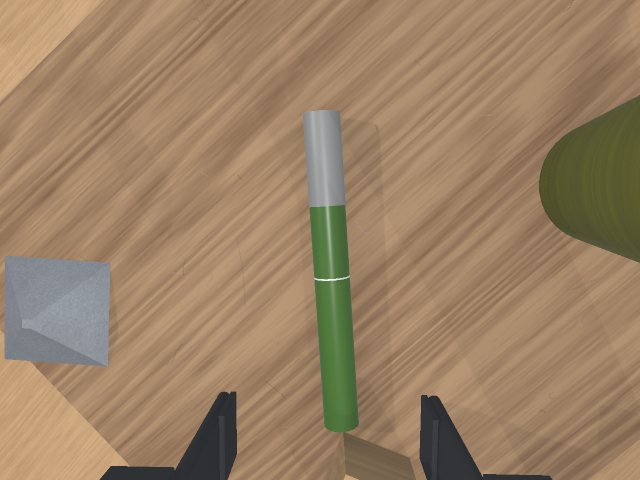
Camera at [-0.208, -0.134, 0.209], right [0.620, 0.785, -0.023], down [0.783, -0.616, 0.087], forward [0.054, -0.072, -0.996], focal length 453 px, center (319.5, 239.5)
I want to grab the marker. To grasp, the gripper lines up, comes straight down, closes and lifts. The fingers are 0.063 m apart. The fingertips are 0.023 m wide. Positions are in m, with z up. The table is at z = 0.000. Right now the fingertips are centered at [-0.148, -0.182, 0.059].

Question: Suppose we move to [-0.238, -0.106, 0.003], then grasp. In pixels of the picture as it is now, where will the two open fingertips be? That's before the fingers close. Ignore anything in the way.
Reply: [266, 108] and [408, 108]

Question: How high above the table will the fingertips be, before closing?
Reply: 0.003 m

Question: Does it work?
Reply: Yes

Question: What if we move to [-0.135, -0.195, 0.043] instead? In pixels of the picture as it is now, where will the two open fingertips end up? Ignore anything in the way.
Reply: [240, 448] and [404, 452]
